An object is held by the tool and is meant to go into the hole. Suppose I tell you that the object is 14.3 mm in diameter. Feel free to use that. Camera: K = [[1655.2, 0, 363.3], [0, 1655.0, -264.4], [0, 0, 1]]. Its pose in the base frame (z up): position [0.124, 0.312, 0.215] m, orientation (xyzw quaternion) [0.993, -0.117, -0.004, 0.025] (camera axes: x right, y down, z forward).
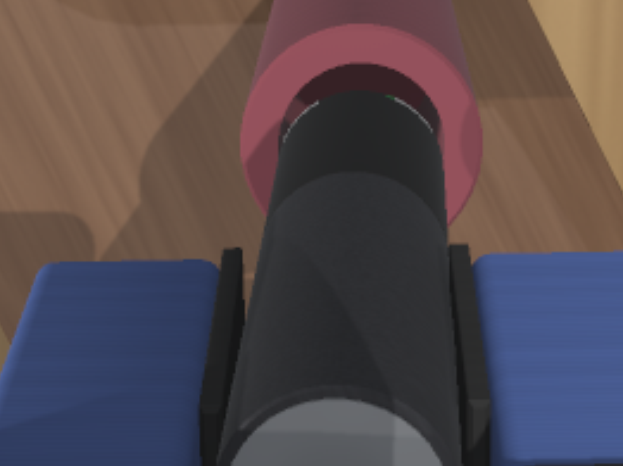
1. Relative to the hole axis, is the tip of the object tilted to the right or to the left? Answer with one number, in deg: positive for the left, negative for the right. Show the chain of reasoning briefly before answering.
Tip at [360, 168]
30 mm back along its center line: [349, 336]
If it were straight, that would be at [359, 306]
The difference has a component of 10.0 px to the left
At about 14.69 px/mm, that's 10.0 / 14.69 = 0.7 mm
Its rear end leans asin(0.7 / 30) = 1° that way, so its tip points to the right
Final answer: -1

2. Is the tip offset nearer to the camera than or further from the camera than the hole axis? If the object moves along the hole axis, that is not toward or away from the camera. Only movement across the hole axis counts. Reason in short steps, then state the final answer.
Tip at [360, 168], hole at [361, 145]
Gap along the axis ≈ 9.2 mm
Pushed straight in, it lands at [361, 137]
Its miss has a component of 7.8 px nearer to the camera
Scale that way ≈ 10.75 px/mm
Offset = 7.8 / 10.75 = 0.7 mm
Final answer: Nearer

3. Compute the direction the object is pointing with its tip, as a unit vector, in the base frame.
[0.04, 0.06, -1.00]

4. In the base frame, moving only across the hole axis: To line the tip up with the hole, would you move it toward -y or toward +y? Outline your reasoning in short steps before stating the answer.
Move to the right ≈ 0.0 mm, along [0.97, -0.24, 0.00]
Move further from the camera ≈ 0.7 mm, along [-0.24, -0.97, 0.00]
y: 0.0 × -0.24 + 0.7 × -0.97 = -0.7 mm
Final answer: -y

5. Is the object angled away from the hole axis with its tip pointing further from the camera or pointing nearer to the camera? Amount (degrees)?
Nearer, 4°

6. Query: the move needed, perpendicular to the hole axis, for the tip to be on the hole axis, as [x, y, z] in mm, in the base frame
[-0.1, -0.7, 0.0]
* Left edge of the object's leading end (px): [278, 167]
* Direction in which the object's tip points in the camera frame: [0.02, -0.12, 0.99]
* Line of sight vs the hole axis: 17°
